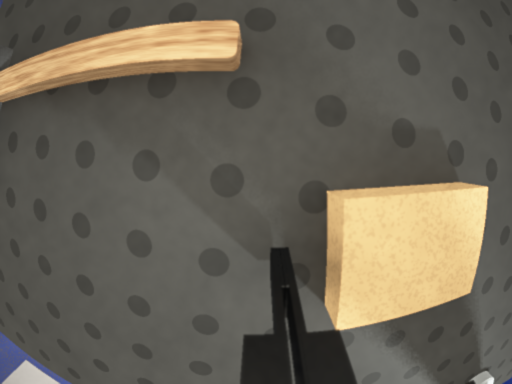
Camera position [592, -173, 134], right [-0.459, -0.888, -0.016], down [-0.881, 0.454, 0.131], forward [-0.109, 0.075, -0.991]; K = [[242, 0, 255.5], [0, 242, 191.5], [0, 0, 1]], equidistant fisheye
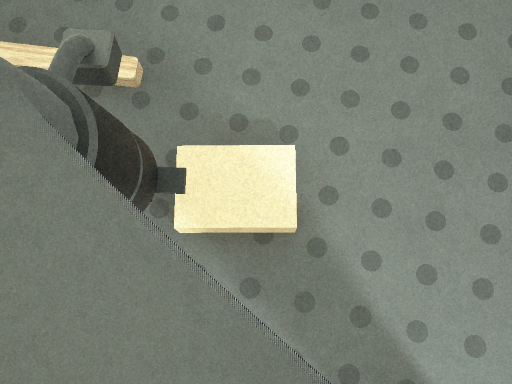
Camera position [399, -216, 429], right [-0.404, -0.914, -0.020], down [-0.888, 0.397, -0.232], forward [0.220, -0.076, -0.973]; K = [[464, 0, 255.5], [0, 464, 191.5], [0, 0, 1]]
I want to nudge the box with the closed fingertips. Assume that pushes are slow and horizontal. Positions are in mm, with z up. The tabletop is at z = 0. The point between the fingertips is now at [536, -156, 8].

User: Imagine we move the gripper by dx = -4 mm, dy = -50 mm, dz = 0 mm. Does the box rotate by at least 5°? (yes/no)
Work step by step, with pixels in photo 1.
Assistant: The push goes from [279, 262] to [359, 227].
In photo 1, it goes mostly right.
The center of mass is at [413, 249]. Projected to the push's height, it's at [407, 246].
The push's line passes above the center of mass.
Pushing right, above the center of mass, turns it clockwise.
Answer: yes

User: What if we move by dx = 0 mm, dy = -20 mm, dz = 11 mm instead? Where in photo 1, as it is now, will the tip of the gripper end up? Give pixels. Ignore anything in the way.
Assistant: [314, 254]
